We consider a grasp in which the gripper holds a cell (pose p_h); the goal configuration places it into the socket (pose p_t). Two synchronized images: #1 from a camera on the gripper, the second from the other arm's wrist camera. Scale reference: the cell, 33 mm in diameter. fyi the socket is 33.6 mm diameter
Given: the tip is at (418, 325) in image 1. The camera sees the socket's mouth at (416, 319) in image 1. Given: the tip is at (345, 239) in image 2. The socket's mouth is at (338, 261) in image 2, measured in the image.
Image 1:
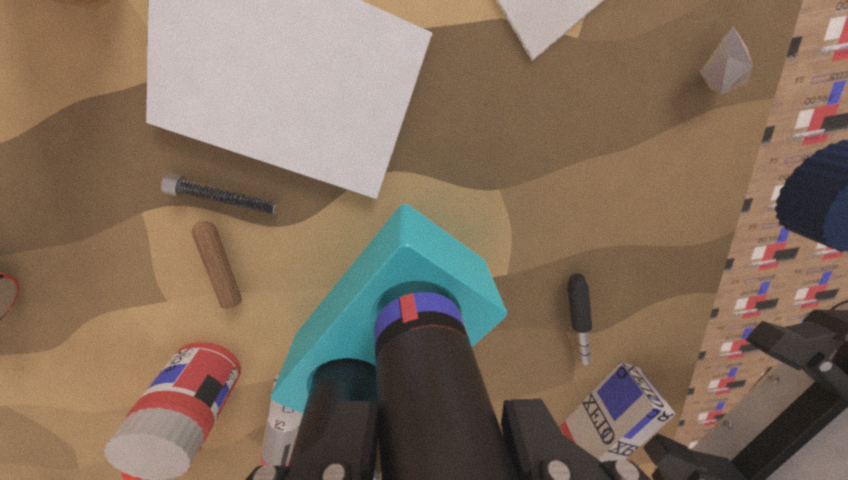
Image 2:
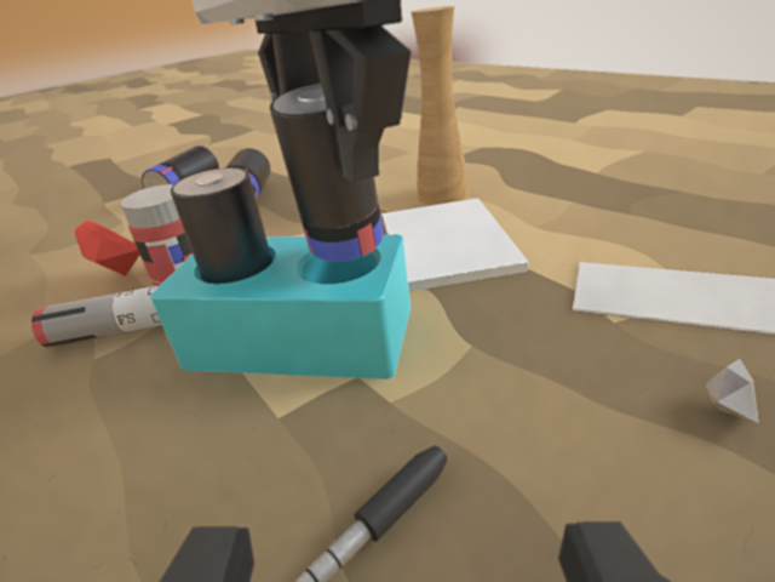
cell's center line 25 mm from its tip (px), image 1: (429, 383)
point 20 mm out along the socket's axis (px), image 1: (418, 356)
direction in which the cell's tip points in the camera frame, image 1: [-0.16, -0.52, 0.84]
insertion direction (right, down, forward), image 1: [-0.06, -0.46, 0.89]
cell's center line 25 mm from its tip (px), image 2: (334, 187)
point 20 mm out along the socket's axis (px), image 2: (331, 220)
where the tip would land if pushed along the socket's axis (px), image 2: (349, 258)
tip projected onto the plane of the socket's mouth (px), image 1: (417, 309)

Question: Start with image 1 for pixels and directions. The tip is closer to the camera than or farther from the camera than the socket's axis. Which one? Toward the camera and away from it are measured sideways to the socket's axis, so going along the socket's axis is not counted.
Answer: closer

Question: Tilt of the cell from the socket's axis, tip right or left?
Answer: left

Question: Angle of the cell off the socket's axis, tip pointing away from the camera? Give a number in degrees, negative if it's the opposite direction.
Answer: -5

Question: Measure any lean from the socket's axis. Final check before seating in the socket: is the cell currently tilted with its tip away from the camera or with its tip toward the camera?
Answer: It is tilted with its tip 5° toward the camera.

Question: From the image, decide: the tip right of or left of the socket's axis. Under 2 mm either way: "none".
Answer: none

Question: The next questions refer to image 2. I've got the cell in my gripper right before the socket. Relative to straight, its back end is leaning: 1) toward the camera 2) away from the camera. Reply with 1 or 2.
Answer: 1

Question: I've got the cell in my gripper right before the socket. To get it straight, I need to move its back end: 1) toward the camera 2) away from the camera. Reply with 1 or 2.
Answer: 2
